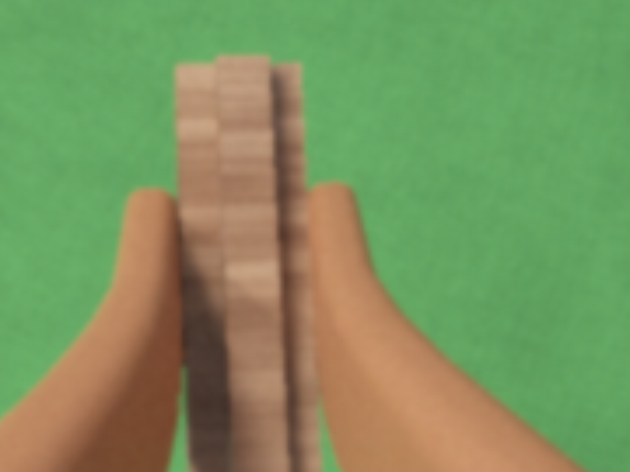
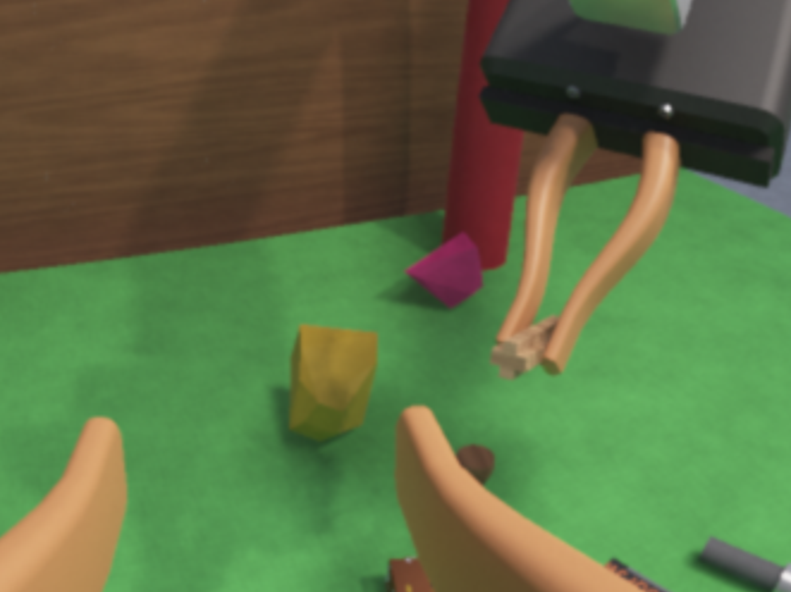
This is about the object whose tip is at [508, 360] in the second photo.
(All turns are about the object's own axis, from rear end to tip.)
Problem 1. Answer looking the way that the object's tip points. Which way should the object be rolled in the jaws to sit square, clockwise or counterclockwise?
Counterclockwise
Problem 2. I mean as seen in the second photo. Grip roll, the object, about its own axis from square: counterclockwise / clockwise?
Counterclockwise
